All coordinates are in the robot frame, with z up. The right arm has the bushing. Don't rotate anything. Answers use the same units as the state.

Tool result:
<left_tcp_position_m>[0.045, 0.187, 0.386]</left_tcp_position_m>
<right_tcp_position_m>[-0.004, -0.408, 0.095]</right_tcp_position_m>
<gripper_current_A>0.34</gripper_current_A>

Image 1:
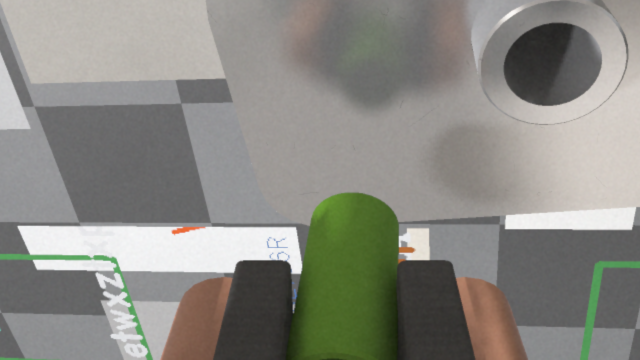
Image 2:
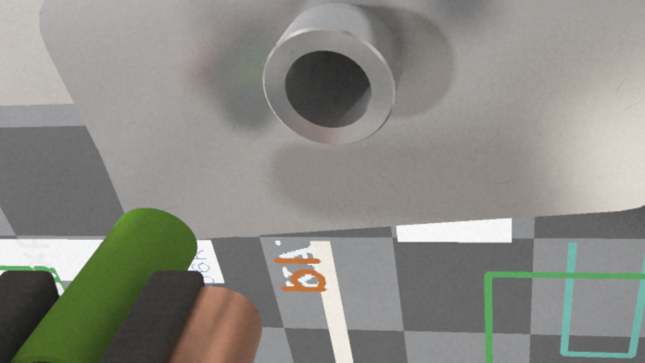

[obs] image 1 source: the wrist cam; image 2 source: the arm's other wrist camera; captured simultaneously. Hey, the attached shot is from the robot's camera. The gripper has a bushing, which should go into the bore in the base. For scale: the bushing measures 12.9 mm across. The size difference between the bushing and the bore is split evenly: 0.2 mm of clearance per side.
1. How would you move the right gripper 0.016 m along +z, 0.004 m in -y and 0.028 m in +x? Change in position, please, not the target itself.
[0.028, -0.004, 0.016]
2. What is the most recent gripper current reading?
0.34 A
